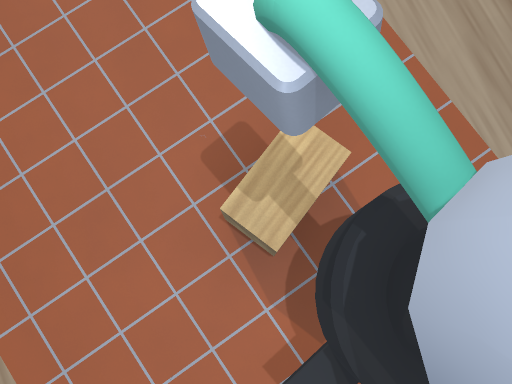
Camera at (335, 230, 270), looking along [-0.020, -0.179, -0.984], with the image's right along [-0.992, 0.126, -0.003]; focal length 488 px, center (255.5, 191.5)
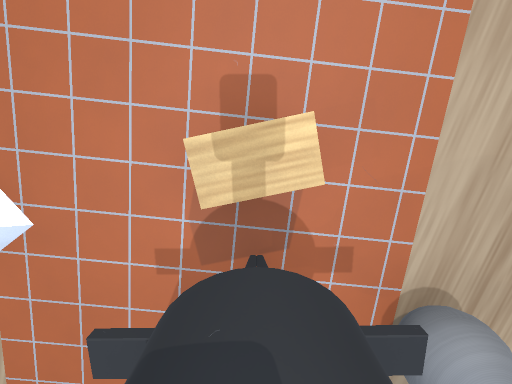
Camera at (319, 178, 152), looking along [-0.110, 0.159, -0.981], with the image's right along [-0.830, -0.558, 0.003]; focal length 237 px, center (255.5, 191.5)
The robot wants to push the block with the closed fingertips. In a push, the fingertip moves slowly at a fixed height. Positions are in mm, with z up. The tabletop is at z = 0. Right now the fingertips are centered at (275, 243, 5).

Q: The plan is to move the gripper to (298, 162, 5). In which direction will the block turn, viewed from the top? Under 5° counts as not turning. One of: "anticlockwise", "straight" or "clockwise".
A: anticlockwise

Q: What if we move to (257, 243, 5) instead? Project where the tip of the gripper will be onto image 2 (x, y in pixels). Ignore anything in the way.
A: (278, 277)

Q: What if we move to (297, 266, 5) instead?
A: (209, 273)

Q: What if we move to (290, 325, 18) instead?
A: (169, 357)

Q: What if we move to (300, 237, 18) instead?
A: (227, 246)

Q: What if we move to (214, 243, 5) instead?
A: (328, 308)

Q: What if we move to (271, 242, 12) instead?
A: (261, 271)
